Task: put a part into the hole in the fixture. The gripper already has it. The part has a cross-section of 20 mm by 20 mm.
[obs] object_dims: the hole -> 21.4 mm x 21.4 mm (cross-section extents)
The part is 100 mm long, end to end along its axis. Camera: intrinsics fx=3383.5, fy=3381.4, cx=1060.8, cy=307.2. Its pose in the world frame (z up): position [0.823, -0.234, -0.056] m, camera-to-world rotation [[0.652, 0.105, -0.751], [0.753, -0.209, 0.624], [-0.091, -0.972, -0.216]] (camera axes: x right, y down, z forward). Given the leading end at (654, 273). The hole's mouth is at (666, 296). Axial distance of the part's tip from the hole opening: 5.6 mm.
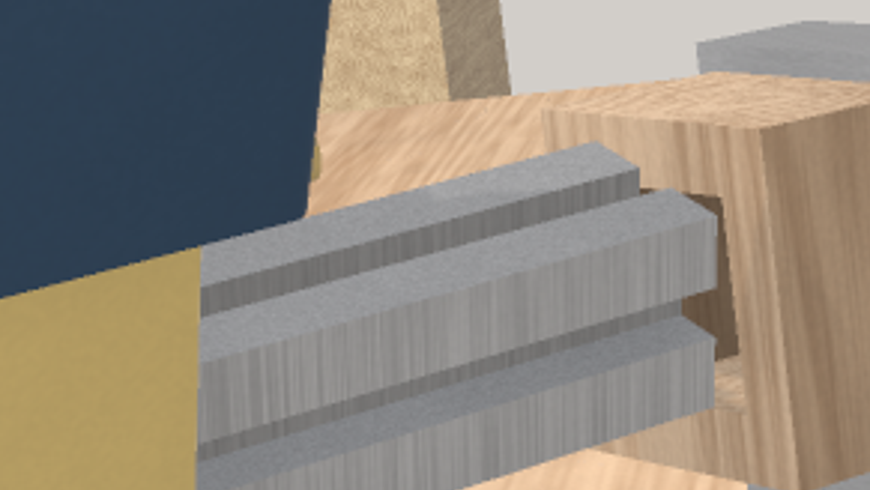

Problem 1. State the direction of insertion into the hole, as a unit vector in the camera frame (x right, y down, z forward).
[0.72, -0.21, 0.66]
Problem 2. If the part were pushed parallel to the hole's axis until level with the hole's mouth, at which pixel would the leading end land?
(701, 261)
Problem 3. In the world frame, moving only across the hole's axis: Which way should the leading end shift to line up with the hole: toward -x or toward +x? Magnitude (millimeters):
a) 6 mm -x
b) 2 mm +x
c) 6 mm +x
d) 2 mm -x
a
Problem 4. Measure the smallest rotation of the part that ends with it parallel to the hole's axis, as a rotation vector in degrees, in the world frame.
[-3, 0, 4]
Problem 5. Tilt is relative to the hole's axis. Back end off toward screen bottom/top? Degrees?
Toward screen bottom, 2°
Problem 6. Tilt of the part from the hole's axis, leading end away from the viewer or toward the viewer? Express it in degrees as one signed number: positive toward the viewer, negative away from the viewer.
4
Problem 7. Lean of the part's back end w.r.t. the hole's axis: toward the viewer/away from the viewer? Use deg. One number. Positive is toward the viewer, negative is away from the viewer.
-4
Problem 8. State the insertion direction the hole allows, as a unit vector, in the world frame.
[-0.05, 1.00, 0.00]
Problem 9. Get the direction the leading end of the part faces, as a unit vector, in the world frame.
[0.02, 1.00, 0.05]
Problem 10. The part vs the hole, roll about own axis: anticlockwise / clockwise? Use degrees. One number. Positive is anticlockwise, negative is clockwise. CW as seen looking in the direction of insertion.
-16
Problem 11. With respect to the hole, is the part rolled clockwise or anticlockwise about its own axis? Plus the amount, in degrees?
clockwise, 16°
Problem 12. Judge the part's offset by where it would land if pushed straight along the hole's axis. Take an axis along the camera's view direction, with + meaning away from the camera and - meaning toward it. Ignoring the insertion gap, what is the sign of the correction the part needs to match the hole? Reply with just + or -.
+
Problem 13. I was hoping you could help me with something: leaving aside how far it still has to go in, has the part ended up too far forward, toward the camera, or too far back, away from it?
forward
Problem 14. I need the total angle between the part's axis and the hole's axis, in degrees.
5°
